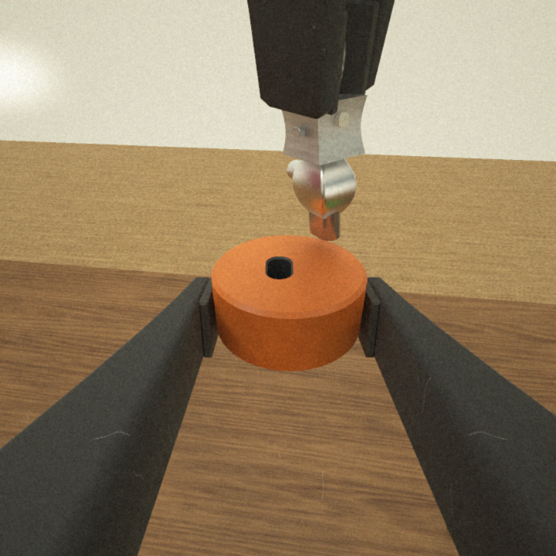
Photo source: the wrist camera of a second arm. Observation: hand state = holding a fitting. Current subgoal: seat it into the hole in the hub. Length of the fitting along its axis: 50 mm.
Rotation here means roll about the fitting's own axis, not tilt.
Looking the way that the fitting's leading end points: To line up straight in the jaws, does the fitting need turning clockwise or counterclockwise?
counterclockwise
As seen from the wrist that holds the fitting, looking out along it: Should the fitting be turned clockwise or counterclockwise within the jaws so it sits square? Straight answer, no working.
counterclockwise
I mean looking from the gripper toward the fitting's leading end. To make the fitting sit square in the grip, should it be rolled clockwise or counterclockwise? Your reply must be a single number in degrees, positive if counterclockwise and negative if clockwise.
23
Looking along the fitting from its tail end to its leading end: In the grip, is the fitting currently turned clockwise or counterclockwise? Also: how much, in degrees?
clockwise, 23 degrees
